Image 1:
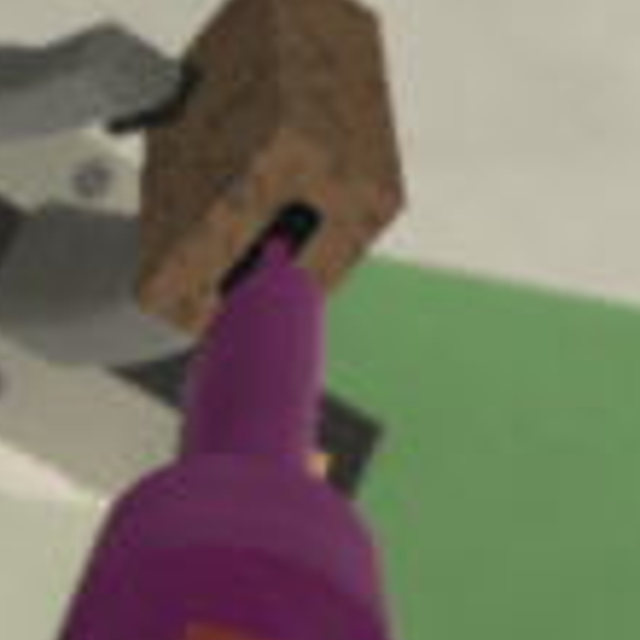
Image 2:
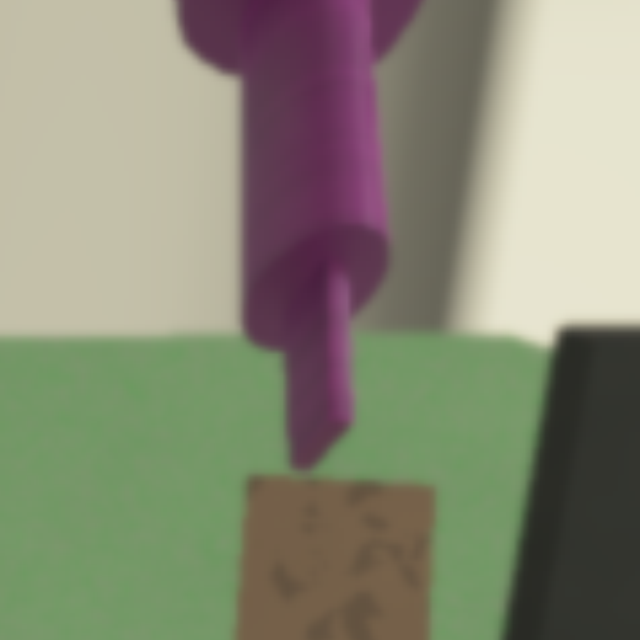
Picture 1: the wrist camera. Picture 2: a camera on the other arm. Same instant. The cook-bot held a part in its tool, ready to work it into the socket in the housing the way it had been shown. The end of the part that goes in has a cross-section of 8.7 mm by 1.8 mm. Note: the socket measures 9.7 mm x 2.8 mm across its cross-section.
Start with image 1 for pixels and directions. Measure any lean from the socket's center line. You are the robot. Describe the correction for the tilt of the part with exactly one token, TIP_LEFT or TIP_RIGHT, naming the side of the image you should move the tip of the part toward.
TIP_LEFT
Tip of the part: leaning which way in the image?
Right
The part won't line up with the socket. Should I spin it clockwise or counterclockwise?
Spin it 20° clockwise.
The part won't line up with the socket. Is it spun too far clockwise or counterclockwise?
It's spun 20° too far counterclockwise.
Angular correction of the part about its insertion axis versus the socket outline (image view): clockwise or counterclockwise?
clockwise
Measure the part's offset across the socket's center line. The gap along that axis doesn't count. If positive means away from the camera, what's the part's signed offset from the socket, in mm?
-1.7 mm
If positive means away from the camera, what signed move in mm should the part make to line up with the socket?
+1.7 mm
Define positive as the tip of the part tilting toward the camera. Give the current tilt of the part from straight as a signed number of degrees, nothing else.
-3
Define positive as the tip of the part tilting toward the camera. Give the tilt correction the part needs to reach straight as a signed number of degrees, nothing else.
3
